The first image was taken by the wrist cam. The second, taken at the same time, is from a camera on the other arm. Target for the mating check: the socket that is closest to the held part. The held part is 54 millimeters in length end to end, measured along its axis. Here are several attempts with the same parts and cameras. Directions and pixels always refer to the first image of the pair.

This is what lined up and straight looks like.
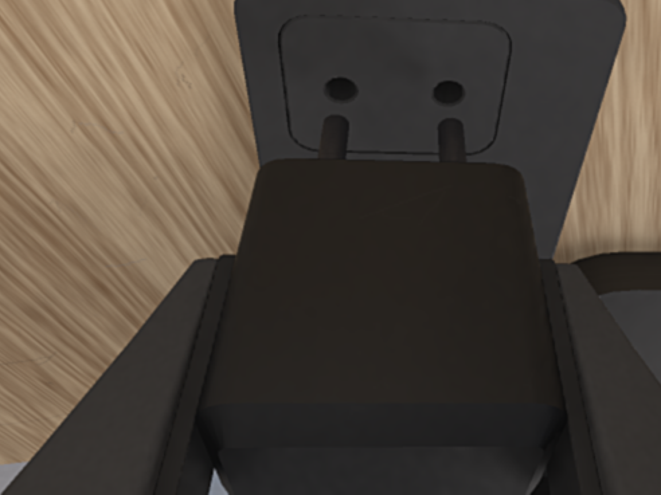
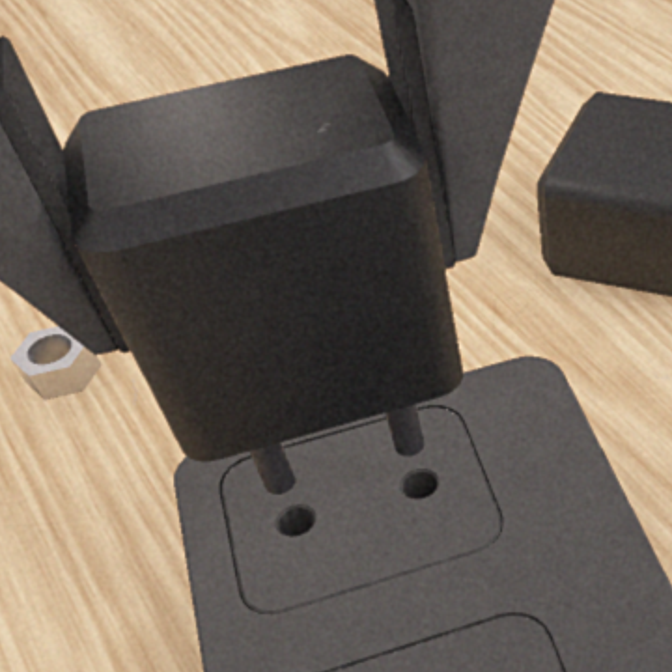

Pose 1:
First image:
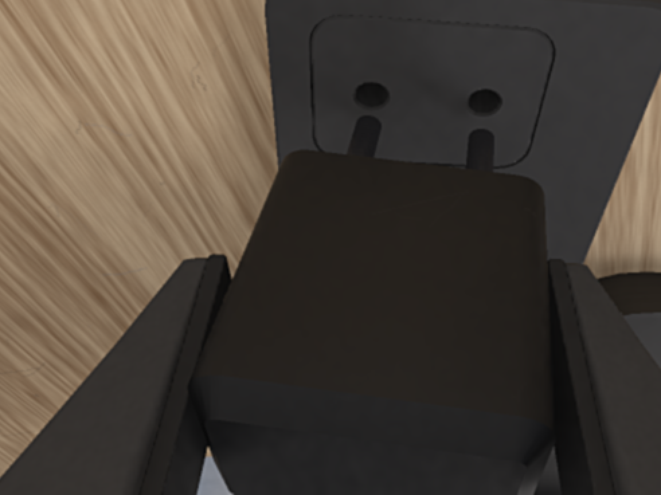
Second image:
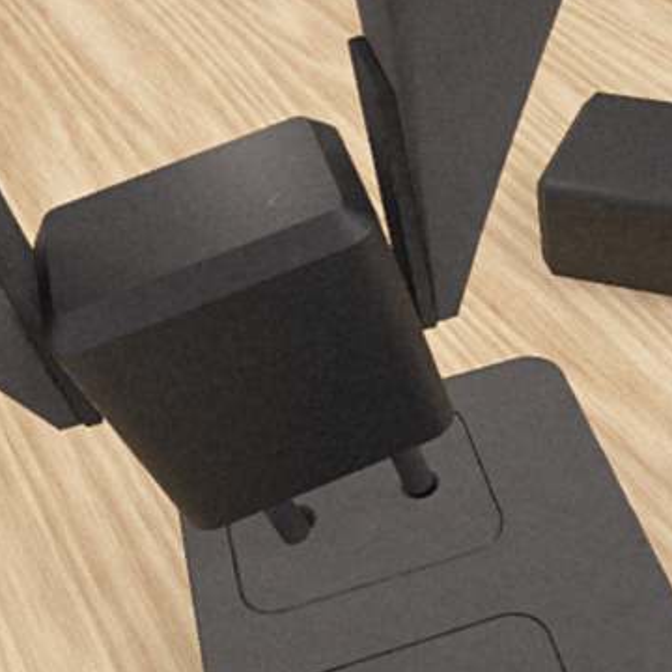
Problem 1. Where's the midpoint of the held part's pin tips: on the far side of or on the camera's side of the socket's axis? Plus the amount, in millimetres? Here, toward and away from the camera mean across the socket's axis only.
Far side, 4 mm
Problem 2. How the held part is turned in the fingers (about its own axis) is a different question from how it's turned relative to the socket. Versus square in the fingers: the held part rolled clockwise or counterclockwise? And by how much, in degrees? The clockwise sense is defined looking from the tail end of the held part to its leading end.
0°
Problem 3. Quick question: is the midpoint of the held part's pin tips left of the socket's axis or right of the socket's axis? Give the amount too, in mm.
Left, 1 mm
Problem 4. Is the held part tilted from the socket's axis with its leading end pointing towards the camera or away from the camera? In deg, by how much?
Away, 1°

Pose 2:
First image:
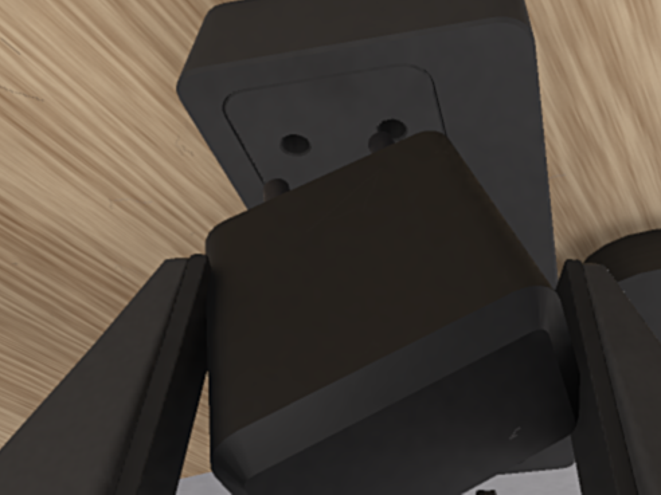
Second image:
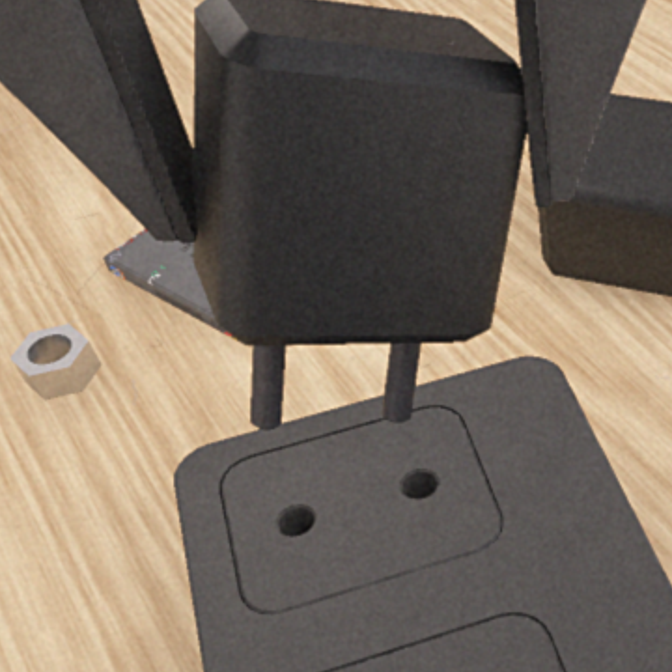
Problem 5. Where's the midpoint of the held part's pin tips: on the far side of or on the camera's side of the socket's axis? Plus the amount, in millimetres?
Camera's side, 6 mm
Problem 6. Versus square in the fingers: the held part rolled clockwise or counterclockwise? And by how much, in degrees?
Counterclockwise, 20°
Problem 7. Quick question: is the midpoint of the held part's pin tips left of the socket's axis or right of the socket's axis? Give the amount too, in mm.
Left, 2 mm
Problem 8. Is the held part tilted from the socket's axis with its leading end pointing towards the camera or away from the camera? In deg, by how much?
Away, 17°

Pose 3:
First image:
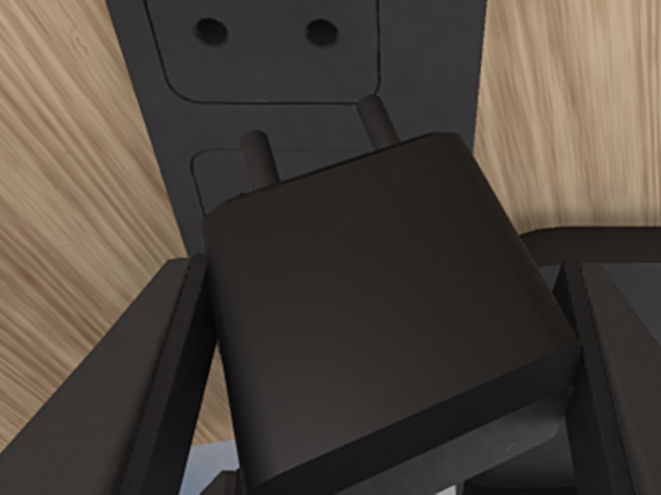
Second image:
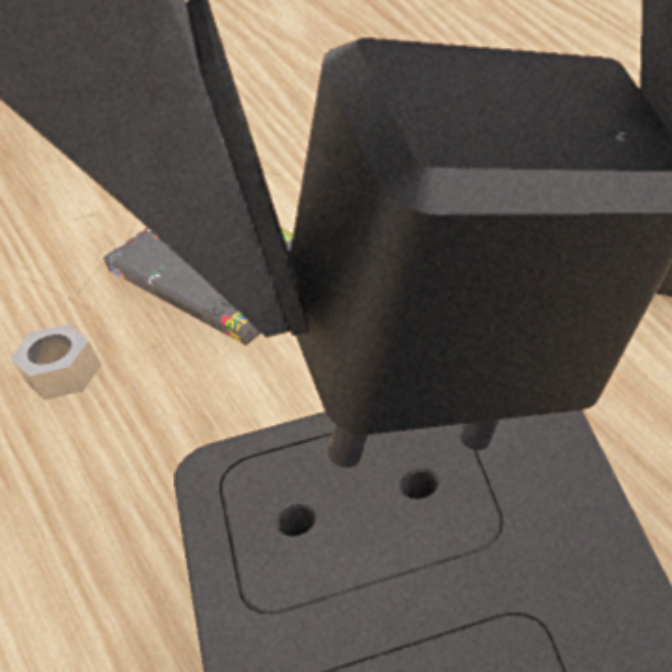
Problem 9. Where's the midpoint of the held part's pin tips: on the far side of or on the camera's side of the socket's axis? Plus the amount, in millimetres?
Far side, 4 mm
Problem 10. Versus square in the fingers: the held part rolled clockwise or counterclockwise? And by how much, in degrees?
Counterclockwise, 6°
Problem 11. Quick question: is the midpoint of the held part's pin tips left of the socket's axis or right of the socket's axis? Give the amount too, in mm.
Right, 11 mm
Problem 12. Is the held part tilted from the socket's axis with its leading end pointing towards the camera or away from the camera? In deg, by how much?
Towards, 1°

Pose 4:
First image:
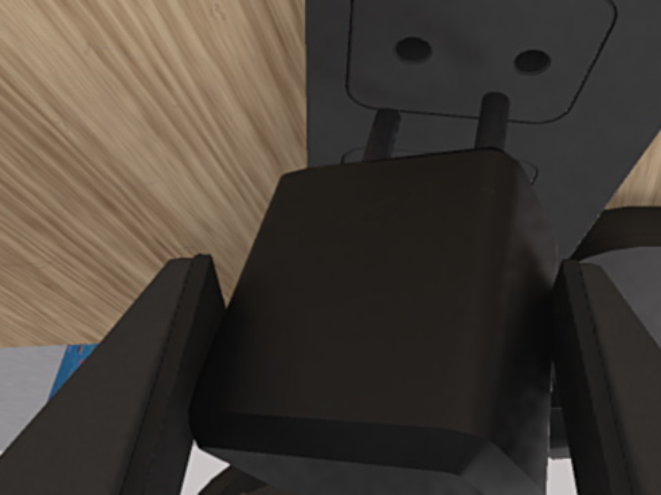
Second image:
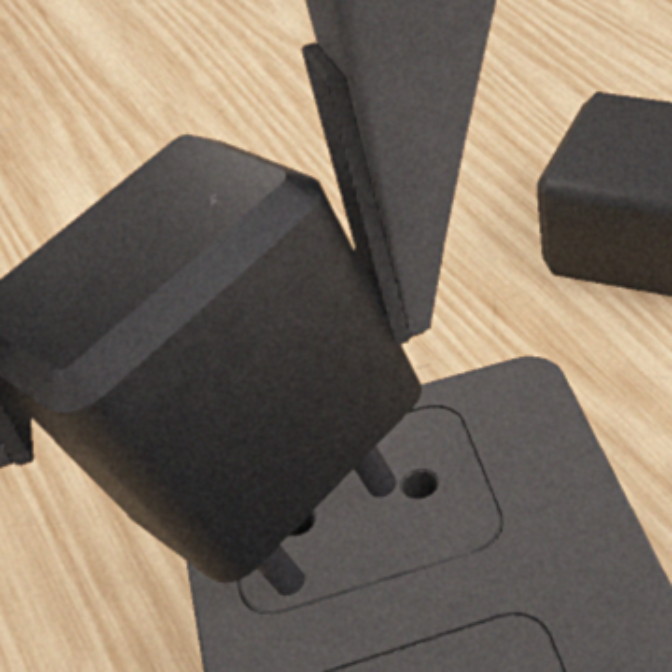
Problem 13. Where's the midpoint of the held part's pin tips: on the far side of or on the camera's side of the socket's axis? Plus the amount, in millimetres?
Far side, 7 mm
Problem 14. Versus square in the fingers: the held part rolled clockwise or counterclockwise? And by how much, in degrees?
Counterclockwise, 27°
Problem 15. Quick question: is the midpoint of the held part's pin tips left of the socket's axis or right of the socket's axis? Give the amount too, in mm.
Left, 5 mm
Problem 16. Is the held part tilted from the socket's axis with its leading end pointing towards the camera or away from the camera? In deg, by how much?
Away, 3°

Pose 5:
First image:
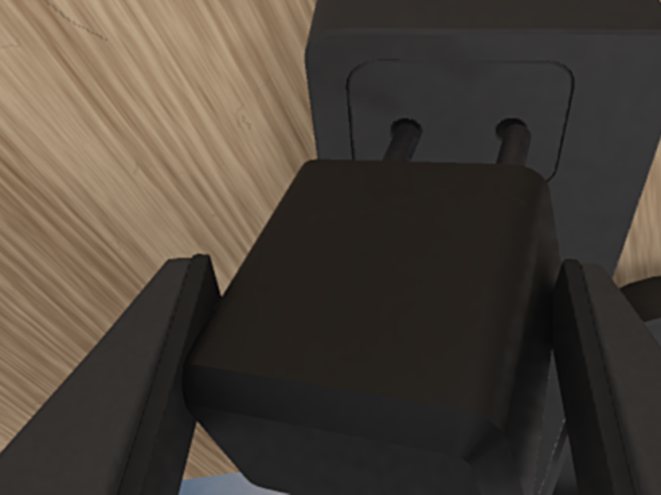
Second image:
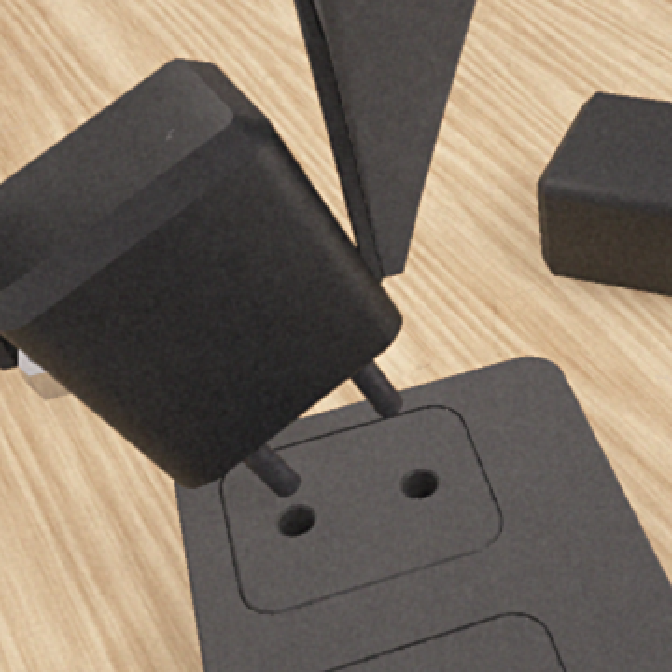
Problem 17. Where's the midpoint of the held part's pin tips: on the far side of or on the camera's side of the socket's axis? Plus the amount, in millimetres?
Camera's side, 6 mm
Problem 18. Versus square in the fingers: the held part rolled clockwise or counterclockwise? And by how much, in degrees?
Counterclockwise, 17°
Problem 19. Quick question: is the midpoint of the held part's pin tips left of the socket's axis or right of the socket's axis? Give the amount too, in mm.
Right, 1 mm
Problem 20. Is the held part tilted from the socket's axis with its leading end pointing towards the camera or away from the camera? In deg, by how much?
Away, 2°
